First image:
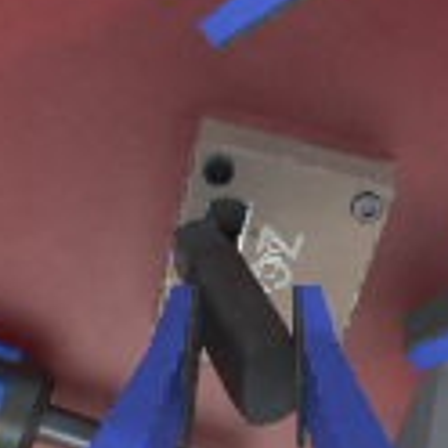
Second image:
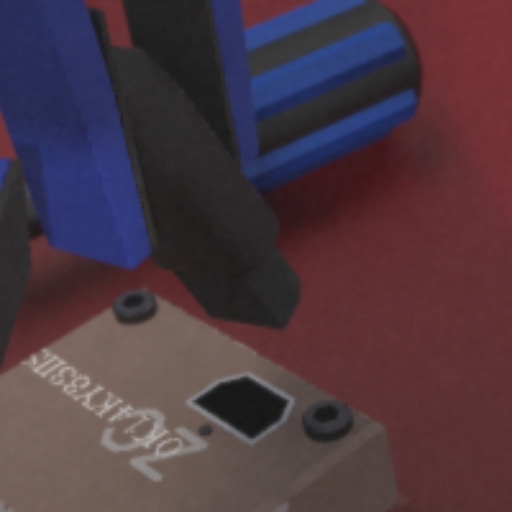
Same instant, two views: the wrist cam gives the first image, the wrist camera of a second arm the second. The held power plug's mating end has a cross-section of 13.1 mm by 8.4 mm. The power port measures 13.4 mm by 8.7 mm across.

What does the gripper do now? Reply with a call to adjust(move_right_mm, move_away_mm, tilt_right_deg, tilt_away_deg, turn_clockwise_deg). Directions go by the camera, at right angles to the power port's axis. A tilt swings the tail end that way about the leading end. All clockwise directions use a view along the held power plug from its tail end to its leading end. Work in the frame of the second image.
adjust(-5.4, -2.8, 19, 11, 15)
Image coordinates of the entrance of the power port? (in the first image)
[223, 226]
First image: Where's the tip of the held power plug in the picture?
[192, 246]
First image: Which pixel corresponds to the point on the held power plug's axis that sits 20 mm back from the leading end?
[222, 300]
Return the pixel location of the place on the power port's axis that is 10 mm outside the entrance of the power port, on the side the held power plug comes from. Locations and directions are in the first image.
[221, 245]
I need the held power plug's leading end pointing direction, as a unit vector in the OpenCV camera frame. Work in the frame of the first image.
[-0.35, -0.55, 0.76]
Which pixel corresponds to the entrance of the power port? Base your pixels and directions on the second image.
[244, 404]
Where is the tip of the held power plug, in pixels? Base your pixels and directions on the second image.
[261, 300]
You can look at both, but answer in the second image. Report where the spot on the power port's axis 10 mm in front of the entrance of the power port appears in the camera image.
[232, 348]
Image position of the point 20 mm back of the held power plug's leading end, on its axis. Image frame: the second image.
[191, 211]
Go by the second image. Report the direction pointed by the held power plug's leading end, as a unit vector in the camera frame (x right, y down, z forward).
[0.43, 0.63, 0.64]
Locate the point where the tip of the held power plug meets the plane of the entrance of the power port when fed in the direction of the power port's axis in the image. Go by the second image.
[279, 384]
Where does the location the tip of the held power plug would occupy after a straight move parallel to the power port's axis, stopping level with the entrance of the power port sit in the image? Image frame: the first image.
[197, 217]
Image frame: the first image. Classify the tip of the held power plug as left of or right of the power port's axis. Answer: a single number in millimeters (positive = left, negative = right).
+5.9
